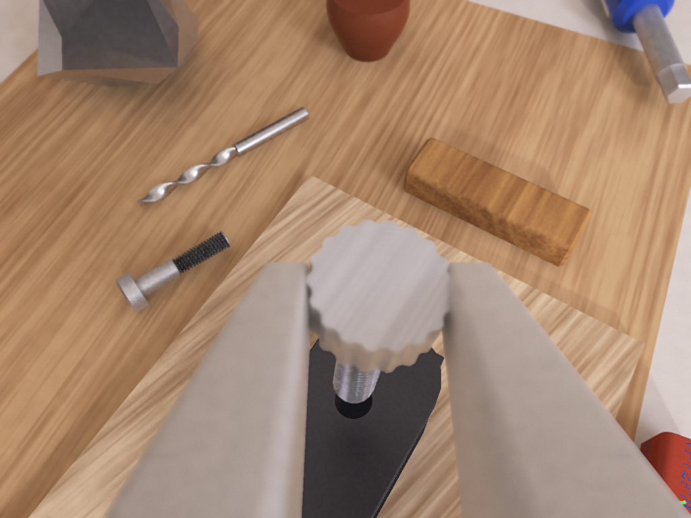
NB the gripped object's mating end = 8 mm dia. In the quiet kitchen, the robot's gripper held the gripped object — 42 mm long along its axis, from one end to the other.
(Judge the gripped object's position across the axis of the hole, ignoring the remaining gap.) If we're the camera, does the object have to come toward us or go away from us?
away from us

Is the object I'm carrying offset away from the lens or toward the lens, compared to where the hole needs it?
It's offset toward the lens.

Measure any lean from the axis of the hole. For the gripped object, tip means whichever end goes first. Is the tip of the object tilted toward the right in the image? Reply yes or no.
no

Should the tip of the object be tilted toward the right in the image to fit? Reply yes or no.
yes
